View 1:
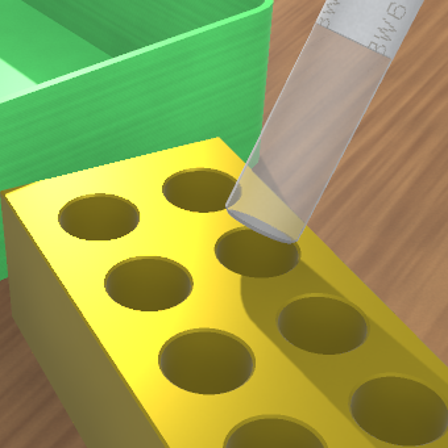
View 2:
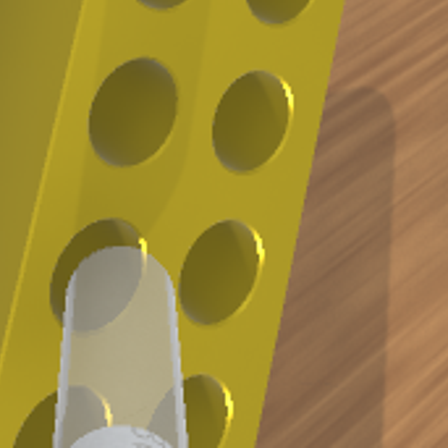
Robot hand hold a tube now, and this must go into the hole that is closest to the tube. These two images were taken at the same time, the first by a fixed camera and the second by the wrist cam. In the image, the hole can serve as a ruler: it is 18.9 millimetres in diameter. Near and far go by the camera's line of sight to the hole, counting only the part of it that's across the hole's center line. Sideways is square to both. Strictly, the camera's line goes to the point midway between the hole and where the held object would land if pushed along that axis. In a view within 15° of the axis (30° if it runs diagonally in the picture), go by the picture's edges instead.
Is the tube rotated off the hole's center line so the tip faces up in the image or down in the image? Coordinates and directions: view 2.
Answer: Up
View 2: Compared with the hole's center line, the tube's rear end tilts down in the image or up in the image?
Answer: Down
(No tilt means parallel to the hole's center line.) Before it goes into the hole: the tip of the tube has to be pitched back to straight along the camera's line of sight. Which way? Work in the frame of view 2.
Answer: Toward the lens
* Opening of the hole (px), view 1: [257, 250]
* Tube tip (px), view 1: [259, 226]
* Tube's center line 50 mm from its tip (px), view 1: [365, 19]
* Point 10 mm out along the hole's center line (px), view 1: [260, 215]
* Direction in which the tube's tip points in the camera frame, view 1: [-0.42, 0.86, 0.29]
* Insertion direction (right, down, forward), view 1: [0.00, 0.76, 0.65]
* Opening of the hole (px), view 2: [99, 276]
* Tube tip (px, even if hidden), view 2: [120, 296]
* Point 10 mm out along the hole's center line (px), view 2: [130, 305]
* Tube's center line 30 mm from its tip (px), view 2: [120, 417]
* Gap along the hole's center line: 0.7 cm
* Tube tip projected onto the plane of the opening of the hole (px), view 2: [99, 277]
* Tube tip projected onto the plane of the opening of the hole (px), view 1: [257, 250]
